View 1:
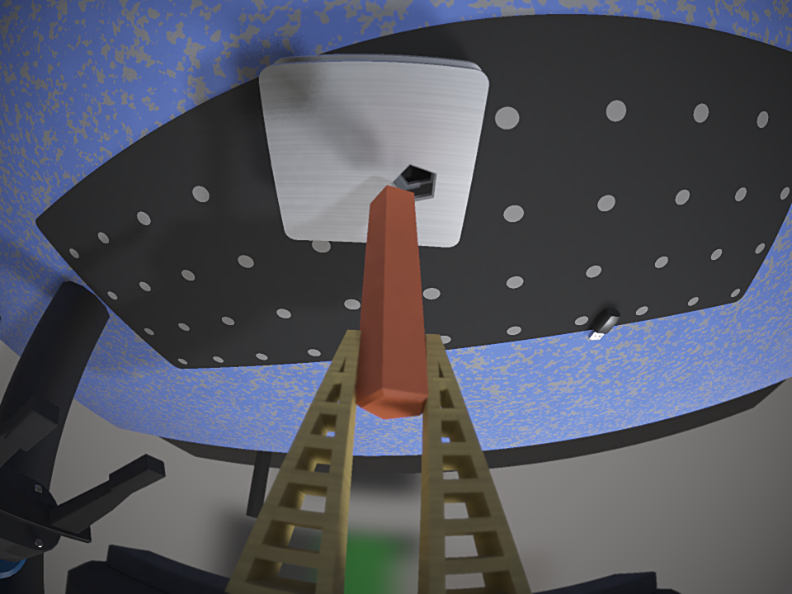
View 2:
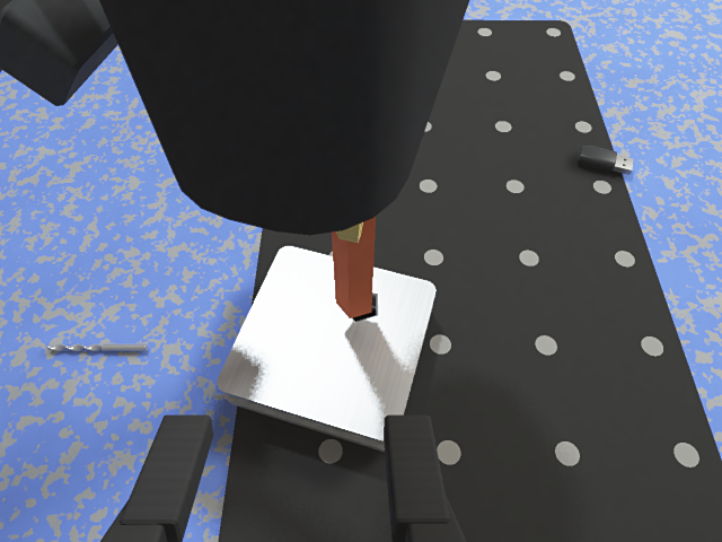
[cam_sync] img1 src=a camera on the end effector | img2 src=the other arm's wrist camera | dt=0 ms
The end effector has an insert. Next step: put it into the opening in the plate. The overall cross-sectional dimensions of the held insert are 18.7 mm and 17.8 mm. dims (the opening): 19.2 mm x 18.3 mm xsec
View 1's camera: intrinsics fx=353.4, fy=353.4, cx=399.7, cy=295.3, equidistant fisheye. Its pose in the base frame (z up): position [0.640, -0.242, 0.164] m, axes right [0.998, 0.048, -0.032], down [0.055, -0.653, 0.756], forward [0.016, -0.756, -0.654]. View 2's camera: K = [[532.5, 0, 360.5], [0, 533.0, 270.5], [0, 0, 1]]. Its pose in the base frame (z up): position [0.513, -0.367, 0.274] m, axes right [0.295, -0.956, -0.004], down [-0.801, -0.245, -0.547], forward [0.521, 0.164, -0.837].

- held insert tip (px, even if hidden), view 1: (393, 202)
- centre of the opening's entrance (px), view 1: (415, 184)
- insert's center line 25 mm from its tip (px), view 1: (393, 241)
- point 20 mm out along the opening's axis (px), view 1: (415, 209)
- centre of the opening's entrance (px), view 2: (361, 304)
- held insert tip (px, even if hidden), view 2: (355, 303)
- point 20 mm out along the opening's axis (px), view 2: (360, 285)
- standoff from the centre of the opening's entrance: 1.60 cm
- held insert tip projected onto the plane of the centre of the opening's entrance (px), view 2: (355, 318)
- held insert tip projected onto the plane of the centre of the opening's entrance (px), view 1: (395, 182)

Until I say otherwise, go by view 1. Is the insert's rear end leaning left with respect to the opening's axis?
no

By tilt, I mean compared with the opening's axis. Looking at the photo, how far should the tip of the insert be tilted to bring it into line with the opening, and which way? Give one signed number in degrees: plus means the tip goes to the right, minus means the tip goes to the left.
3°

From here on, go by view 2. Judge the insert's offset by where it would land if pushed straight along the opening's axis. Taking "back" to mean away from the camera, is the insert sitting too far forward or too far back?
too far forward

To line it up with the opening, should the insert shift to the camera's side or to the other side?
the other side
